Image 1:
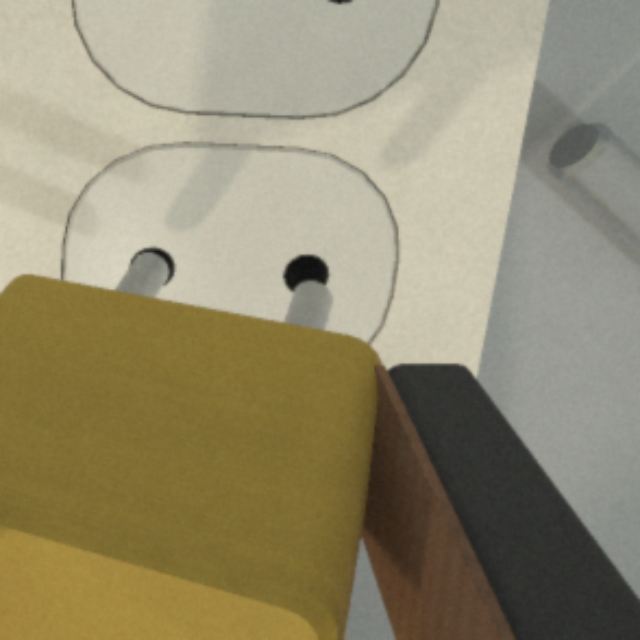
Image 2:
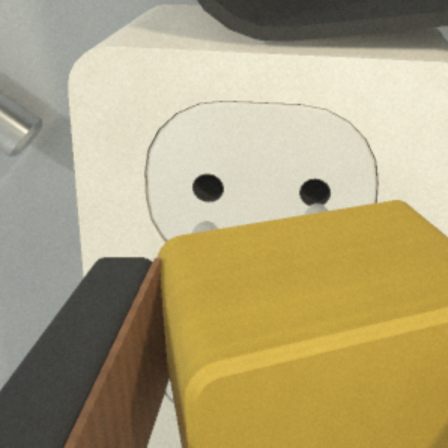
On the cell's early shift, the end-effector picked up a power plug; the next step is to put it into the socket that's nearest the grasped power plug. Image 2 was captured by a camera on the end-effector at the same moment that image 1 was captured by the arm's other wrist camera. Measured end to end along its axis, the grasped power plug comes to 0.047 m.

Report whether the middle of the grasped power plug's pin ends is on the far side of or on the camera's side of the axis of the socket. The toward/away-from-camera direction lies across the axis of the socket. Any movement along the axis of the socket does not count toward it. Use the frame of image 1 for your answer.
camera's side

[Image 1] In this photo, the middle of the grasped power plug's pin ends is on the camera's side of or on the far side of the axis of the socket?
camera's side

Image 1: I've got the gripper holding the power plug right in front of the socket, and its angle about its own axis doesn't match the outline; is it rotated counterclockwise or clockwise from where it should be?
It's rotated 2.8° counterclockwise from where it should be.

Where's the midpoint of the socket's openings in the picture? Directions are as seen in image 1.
(229, 271)

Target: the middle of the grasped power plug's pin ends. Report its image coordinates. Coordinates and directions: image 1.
(230, 280)

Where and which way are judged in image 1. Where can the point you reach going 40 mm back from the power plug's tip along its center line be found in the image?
(102, 549)

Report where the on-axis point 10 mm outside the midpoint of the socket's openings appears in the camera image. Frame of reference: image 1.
(238, 312)

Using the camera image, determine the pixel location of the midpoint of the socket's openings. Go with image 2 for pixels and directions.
(261, 190)

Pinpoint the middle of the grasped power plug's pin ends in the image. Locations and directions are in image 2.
(261, 223)

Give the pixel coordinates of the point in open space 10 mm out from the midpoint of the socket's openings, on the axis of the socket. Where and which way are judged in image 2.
(255, 218)

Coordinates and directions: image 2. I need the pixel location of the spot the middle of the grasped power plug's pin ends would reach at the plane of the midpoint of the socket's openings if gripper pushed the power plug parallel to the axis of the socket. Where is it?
(265, 203)

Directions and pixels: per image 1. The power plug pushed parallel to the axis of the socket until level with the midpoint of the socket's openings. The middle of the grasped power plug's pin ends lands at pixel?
(224, 253)

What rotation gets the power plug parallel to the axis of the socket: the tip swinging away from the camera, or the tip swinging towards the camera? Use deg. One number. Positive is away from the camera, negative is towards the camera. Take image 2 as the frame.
-9.6

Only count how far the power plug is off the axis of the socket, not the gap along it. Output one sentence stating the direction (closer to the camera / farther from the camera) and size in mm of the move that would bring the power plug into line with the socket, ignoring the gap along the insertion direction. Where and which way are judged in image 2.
Move it 2.3 mm closer to the camera.

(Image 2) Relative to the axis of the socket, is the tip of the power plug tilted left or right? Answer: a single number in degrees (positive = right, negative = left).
-18.4

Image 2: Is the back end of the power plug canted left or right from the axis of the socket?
right
